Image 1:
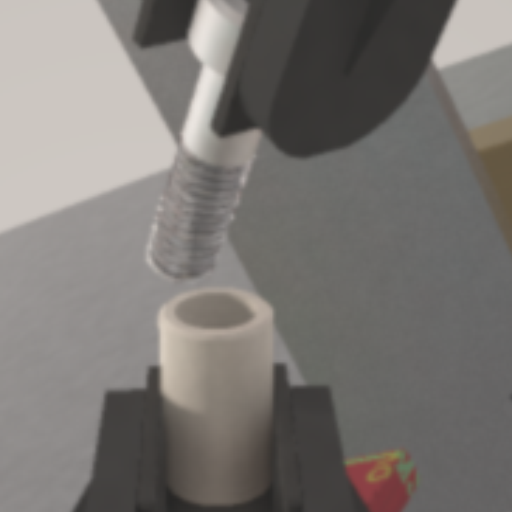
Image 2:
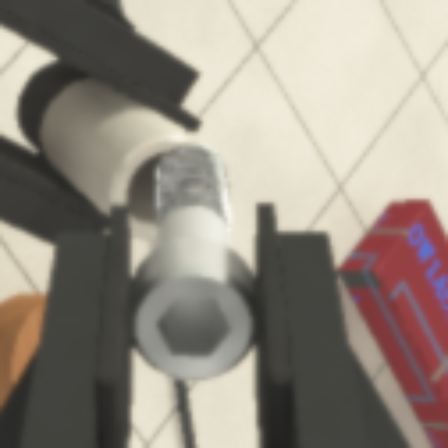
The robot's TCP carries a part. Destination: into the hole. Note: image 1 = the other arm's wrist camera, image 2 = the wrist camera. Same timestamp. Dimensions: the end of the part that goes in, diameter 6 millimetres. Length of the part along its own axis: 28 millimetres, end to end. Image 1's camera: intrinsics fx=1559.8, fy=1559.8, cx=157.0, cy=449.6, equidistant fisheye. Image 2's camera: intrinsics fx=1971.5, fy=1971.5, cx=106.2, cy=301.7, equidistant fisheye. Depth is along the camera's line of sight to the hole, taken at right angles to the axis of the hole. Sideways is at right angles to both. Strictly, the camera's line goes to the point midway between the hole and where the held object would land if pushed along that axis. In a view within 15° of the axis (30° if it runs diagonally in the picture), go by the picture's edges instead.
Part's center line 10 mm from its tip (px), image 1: (208, 173)
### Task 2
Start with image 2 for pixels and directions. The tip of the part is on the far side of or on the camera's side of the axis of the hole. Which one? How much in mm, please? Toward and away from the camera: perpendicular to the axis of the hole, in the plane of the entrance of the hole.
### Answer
Camera's side, 2.6 mm
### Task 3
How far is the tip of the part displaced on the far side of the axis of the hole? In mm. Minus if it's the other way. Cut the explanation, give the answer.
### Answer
-2.6
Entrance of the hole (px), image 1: (216, 310)
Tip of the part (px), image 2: (192, 173)
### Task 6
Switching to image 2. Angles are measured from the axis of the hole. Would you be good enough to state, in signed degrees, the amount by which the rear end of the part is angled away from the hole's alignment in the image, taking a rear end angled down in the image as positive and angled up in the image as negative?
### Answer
+18°
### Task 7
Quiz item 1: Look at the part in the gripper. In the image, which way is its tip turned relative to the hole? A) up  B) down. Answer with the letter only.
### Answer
A
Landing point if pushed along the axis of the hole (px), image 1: (181, 322)
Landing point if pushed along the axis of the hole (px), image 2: (163, 150)
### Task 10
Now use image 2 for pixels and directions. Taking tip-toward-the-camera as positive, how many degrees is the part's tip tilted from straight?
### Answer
-18 degrees
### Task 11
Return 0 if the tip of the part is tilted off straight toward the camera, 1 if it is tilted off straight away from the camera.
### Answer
1
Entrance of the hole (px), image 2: (164, 190)
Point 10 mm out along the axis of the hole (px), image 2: (214, 232)
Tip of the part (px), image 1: (179, 260)
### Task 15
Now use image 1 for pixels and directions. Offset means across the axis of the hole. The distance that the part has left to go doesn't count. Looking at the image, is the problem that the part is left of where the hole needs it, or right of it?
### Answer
It's left of it.
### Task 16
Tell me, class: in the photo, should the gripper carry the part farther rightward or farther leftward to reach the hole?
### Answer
It should carry it farther rightward.
